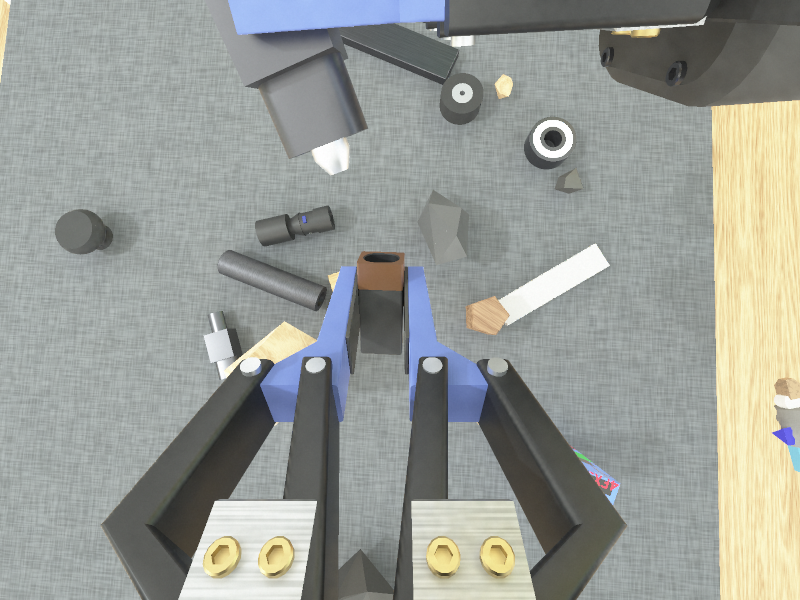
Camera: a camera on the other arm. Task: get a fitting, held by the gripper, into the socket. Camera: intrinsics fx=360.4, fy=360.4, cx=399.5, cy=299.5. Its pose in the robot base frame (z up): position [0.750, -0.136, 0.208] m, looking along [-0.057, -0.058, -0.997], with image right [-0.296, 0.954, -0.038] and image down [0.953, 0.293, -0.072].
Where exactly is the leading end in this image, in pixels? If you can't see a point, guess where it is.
x=339, y=171

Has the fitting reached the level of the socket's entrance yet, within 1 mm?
No

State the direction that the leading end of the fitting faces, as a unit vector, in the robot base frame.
[0.69, 0.54, -0.48]

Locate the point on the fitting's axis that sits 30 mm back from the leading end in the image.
x=292, y=52

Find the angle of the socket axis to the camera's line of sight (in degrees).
69°

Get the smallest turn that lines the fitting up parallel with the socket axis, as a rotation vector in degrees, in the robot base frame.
[-10, -2, -17]

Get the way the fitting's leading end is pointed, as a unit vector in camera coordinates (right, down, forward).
[0.33, 0.85, 0.41]

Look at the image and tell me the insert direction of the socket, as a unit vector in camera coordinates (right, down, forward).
[-0.01, 0.89, 0.46]

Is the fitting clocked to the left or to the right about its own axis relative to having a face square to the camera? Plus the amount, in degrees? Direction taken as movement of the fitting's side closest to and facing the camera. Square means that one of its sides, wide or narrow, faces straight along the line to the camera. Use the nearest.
Left, 14°

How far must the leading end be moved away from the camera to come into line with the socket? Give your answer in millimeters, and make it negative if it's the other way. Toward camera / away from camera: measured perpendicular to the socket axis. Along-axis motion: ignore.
-2.0

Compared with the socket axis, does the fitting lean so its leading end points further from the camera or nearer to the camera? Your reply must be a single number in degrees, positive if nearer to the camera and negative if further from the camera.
4

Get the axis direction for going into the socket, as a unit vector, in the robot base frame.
[0.82, 0.22, -0.52]

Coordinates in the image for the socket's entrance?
x=381, y=257

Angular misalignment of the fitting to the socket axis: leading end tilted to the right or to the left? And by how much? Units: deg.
Right, 20°

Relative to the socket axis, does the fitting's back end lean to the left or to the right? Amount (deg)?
Left, 20°

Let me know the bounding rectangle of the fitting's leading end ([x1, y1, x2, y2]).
[330, 168, 348, 175]
